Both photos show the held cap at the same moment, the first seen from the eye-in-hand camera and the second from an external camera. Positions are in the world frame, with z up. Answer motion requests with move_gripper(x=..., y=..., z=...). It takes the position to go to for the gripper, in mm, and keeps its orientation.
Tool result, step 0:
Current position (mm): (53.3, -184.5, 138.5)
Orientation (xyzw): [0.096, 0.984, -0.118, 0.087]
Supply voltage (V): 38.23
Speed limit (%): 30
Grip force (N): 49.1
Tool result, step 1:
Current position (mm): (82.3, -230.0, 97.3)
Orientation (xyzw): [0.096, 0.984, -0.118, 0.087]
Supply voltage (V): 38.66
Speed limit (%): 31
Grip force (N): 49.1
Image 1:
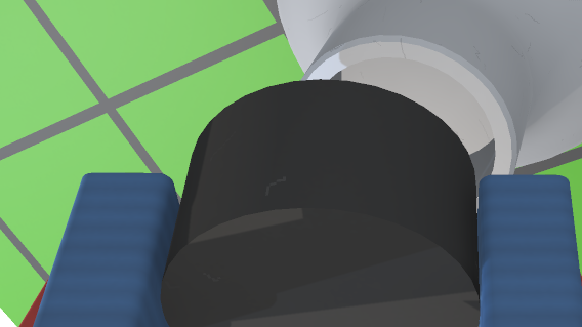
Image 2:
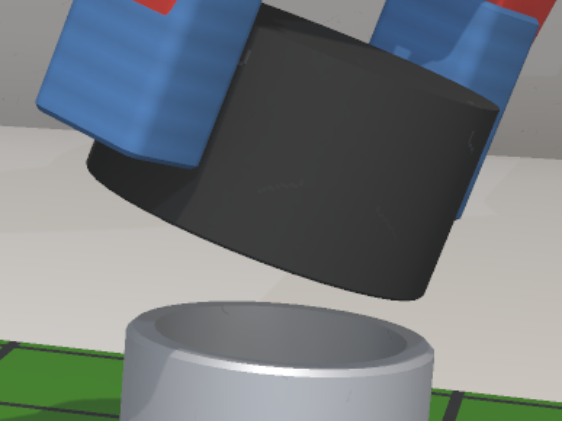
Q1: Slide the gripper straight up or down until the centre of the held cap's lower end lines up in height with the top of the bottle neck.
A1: move_gripper(x=82.3, y=-230.0, z=86.2)

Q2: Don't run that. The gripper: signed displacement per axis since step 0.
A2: (29.0, -45.5, -41.2)

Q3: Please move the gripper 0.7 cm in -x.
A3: move_gripper(x=75.3, y=-230.0, z=97.3)

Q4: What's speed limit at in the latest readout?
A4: 31%
